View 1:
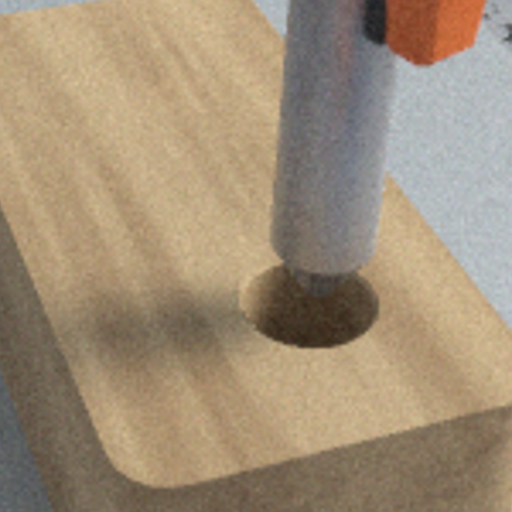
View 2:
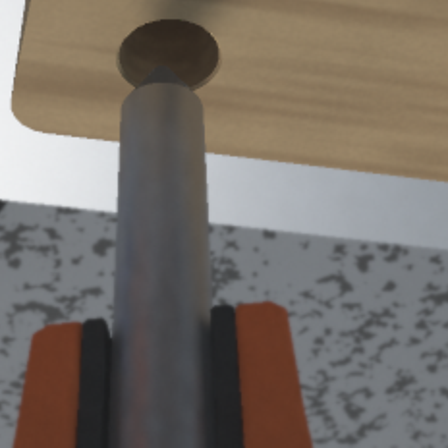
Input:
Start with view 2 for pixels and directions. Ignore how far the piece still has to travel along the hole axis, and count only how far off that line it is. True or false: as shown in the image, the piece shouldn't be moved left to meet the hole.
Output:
True
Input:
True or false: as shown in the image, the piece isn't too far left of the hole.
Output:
False
